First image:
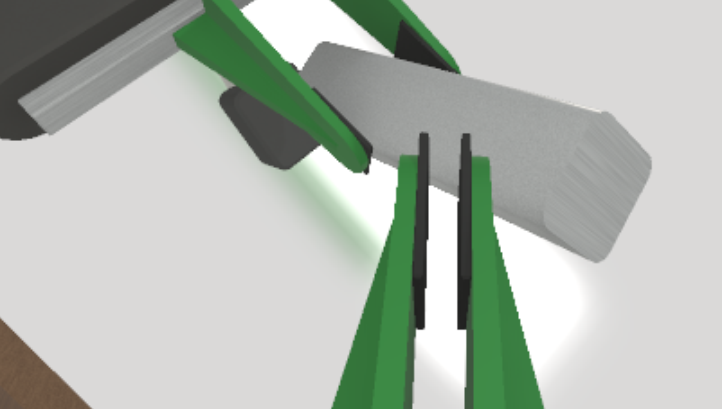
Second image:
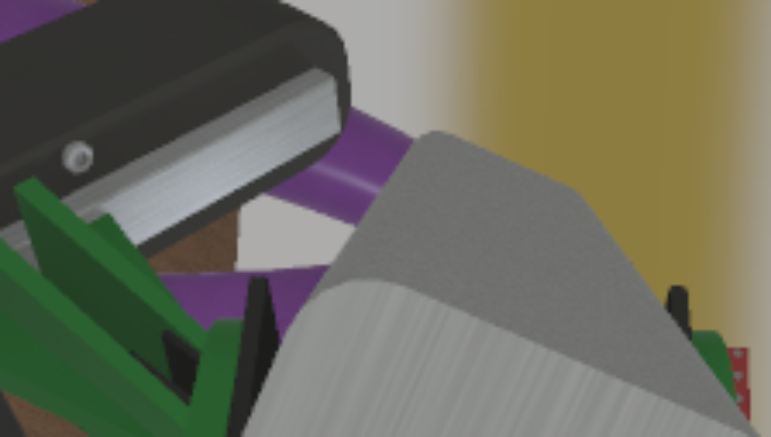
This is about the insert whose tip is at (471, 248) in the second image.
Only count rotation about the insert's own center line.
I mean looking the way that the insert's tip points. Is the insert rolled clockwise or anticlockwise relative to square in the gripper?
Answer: clockwise
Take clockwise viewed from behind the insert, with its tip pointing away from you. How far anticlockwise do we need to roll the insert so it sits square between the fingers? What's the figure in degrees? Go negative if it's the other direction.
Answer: +22
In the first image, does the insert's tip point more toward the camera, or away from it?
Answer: toward
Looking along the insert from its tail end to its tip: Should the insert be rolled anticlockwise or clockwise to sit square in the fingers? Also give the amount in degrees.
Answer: 22 degrees anticlockwise
